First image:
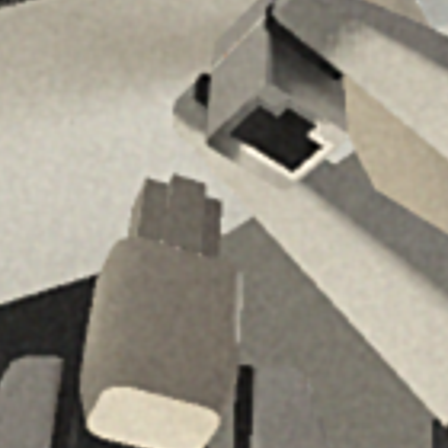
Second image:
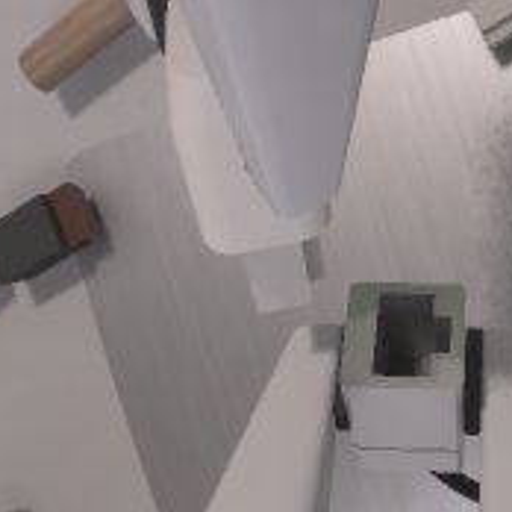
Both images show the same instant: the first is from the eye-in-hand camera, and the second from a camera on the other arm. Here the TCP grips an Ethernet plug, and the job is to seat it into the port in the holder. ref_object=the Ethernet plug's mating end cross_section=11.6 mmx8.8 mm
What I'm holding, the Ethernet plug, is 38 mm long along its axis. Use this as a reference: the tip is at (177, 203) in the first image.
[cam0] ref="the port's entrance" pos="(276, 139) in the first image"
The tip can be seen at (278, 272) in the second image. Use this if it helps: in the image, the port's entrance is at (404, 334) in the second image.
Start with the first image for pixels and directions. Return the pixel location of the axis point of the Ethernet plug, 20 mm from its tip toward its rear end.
(165, 308)

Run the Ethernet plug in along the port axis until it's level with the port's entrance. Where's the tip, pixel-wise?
(179, 182)

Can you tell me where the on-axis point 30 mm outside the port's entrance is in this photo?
(275, 304)

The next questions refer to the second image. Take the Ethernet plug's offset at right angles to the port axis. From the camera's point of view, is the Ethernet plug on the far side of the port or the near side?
The far side

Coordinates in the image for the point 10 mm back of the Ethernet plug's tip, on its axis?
(267, 218)

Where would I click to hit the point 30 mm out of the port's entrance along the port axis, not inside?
(388, 165)

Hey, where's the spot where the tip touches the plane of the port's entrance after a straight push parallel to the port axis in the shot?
(284, 292)

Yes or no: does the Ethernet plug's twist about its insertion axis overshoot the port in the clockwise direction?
No

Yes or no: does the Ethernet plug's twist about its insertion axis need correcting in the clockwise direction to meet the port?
Yes

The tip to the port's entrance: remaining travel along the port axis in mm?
4.3 mm

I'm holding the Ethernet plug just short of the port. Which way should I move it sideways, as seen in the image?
Right.

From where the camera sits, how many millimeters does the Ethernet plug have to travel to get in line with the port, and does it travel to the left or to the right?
13.7 mm, to the right

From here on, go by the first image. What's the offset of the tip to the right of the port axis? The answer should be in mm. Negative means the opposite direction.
-13.6

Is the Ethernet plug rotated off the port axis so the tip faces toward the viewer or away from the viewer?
away

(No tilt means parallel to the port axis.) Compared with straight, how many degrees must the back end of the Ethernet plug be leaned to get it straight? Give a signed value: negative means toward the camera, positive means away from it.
+1.5°
